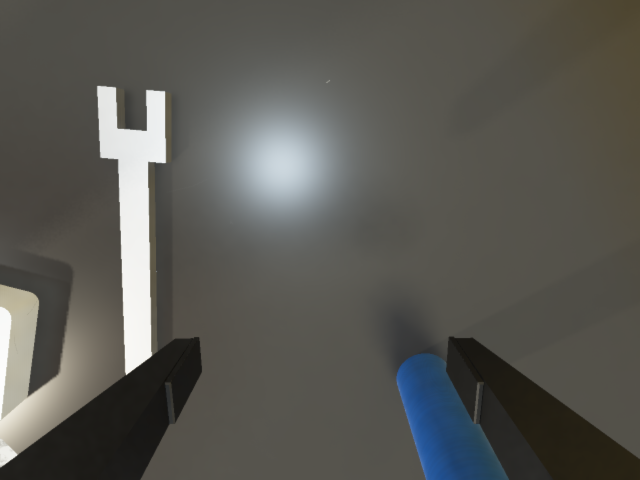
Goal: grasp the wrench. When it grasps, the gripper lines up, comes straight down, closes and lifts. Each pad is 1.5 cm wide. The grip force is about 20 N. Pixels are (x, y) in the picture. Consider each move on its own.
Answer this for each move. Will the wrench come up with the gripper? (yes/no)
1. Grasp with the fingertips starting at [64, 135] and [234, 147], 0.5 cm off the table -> yes
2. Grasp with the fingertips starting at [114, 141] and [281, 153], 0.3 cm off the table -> no
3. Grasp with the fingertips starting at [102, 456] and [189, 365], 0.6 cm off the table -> no
